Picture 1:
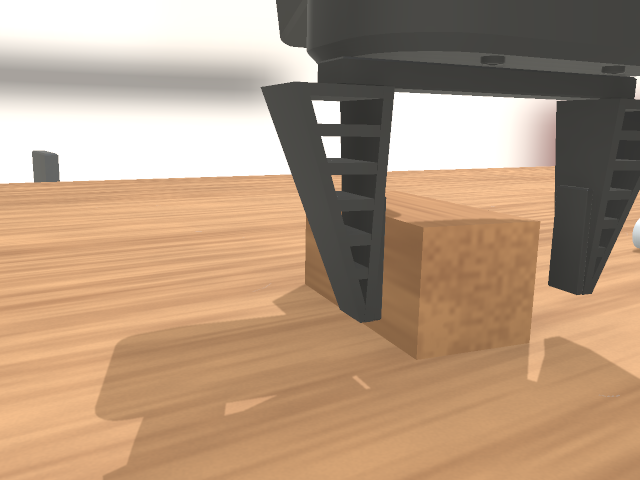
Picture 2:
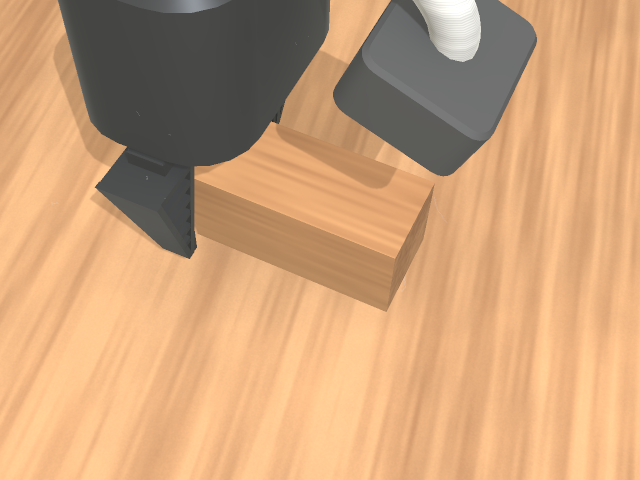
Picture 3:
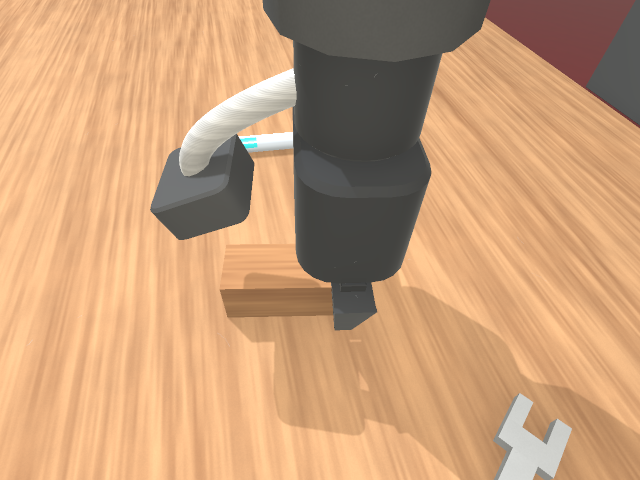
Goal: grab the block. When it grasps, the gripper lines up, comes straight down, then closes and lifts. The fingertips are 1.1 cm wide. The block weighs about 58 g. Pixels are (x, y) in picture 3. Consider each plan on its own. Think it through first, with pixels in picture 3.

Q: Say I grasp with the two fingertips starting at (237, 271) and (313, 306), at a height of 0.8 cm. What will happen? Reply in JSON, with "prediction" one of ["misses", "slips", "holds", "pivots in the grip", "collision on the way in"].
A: Way in: a finger hits the block at (234, 244).
Answer: {"prediction": "collision on the way in"}

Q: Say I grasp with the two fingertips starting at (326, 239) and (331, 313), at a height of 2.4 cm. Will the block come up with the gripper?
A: Way in: clear.
The fingers overlap it by 1.0 cm from their tips.
Width at the pads: 3.6 cm
Once gripped, the pads press on it head-on.
Weight: about 58 g
Center of mass: (284, 280), 3.0 cm horizontally from the middle of where it's gripped
The pads can hold that.
Answer: Yes

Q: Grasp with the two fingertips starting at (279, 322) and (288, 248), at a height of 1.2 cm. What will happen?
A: Way in: clear.
The fingers overlap it by 2.3 cm from their tips.
Width at the pads: 3.6 cm
Once gripped, the pads press on it head-on.
Weight: about 58 g
Center of mass: (284, 280), 0.2 cm horizontally from the middle of where it's gripped
The pads can hold that.
Answer: It's held firmly, and lifts cleanly.

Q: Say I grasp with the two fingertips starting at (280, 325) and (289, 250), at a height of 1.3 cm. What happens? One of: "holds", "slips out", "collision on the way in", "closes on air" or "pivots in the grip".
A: Way in: clear.
The fingers overlap it by 2.1 cm from their tips.
Width at the pads: 3.6 cm
Once gripped, the pads press on it head-on.
Weight: about 58 g
Center of mass: (284, 280), 0.1 cm horizontally from the middle of where it's gripped
The pads can hold that.
Answer: holds

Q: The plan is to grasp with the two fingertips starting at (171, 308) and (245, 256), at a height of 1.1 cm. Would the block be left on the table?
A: Way in: clear.
The fingers overlap it by 2.3 cm from their tips.
They only catch its edge, so the first finger pushes it aside.
Answer: Yes
